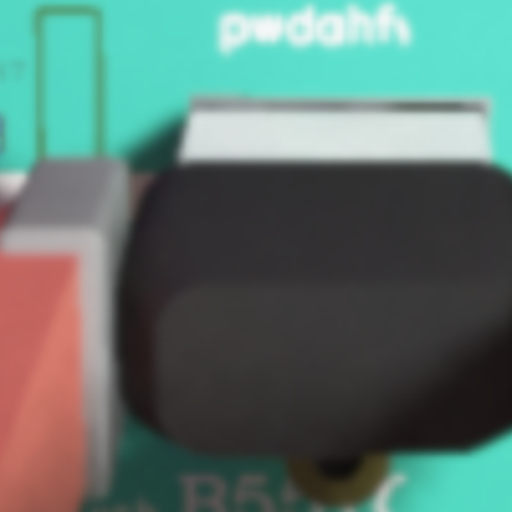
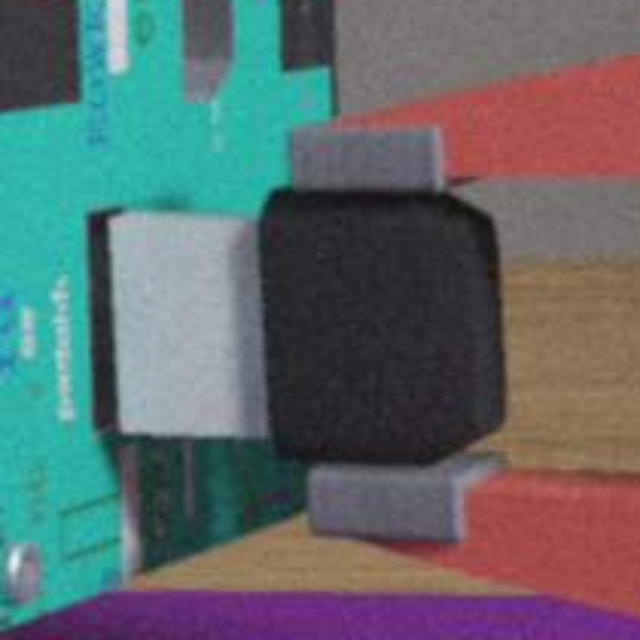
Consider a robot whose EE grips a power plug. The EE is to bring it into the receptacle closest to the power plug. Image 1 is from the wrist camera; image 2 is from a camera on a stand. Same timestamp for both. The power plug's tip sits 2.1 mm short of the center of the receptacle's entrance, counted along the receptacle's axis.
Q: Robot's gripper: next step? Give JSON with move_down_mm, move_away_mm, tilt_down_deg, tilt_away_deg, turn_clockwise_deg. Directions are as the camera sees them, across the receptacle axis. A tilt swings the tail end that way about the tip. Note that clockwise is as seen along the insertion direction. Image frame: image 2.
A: {"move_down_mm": -0.2, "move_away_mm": 0.0, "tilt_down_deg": 3, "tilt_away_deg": -6, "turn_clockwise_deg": 0}
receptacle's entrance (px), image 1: (339, 178)
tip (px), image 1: (336, 183)
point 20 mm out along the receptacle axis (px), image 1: (331, 232)
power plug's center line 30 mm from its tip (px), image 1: (335, 319)
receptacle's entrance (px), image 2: (117, 315)
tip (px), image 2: (134, 318)
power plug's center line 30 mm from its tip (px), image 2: (403, 323)
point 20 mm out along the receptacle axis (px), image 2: (285, 326)
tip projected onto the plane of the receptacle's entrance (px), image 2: (117, 316)
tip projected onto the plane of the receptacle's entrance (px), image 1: (337, 178)
